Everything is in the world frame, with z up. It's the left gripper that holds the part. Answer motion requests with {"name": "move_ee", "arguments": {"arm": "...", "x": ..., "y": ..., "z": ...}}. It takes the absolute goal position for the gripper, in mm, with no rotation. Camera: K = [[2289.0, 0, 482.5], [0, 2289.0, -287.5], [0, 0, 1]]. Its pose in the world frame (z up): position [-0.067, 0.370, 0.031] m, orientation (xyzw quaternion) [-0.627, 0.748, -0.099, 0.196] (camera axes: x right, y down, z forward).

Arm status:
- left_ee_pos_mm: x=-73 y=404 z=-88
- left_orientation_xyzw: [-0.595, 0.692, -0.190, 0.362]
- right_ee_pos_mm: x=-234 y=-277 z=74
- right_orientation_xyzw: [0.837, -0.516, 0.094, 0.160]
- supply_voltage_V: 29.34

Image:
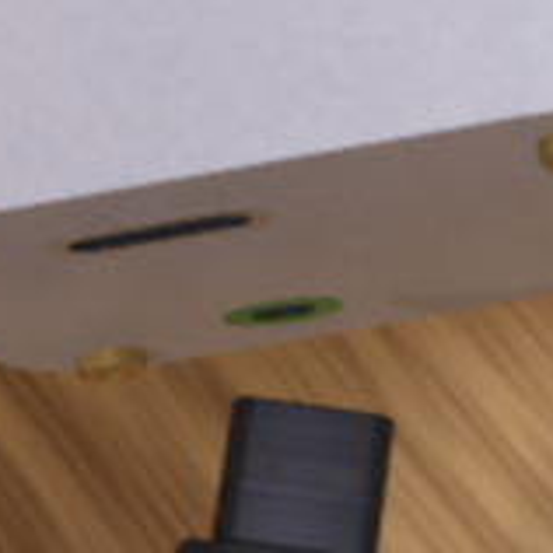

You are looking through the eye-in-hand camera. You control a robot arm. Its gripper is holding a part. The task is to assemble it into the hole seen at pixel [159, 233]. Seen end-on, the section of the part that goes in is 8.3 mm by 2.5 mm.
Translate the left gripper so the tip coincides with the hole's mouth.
{"name": "move_ee", "arguments": {"arm": "left", "x": -66, "y": 408, "z": -76}}
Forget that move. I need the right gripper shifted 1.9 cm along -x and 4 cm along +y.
{"name": "move_ee", "arguments": {"arm": "right", "x": -253, "y": -237, "z": 74}}
